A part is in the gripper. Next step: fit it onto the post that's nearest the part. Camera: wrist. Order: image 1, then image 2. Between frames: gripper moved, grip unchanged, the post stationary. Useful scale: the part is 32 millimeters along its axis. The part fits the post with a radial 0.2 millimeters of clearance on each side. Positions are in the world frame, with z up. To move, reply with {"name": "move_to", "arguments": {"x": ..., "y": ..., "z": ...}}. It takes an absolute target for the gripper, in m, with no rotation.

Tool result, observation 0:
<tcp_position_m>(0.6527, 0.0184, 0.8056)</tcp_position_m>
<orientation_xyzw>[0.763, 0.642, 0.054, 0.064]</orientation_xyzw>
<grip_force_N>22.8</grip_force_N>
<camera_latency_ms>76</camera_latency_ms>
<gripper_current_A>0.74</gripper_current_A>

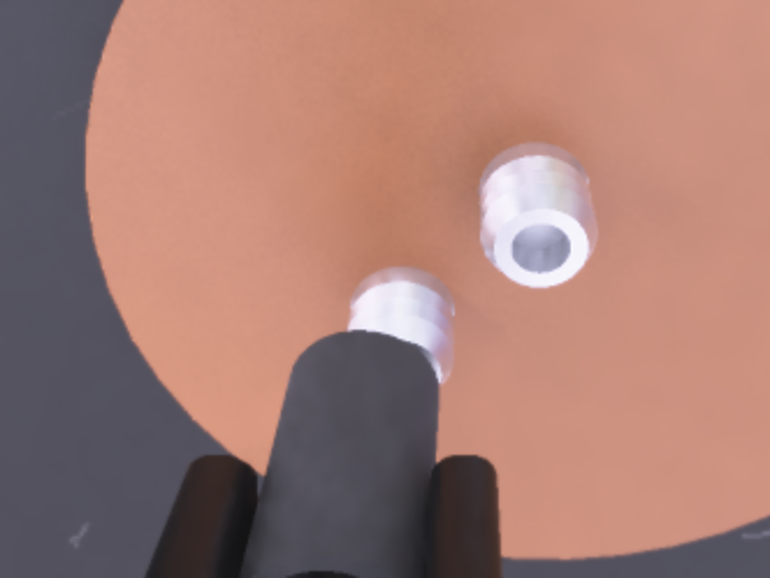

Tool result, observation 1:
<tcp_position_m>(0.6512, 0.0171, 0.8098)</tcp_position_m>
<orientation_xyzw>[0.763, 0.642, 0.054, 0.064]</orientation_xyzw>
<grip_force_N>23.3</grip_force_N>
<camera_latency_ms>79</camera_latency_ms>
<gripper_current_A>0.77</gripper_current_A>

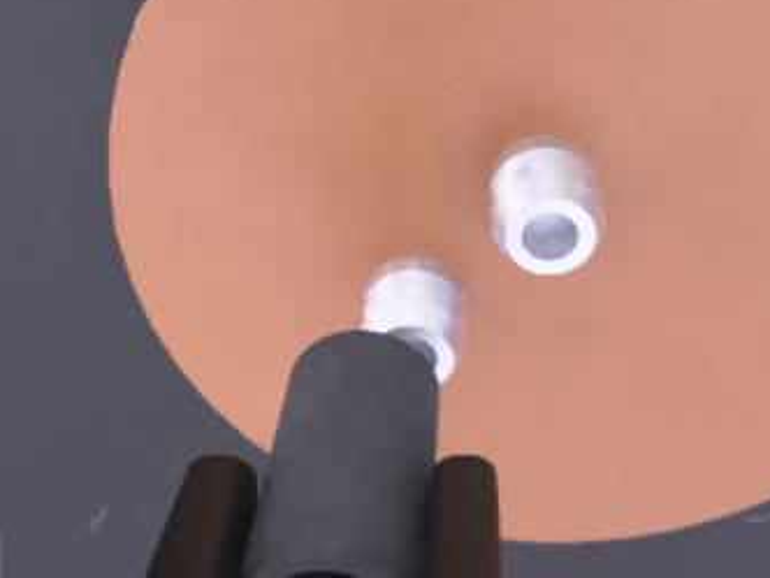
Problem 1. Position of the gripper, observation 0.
(0.6527, 0.0184, 0.8056)
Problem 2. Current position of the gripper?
(0.6512, 0.0171, 0.8098)
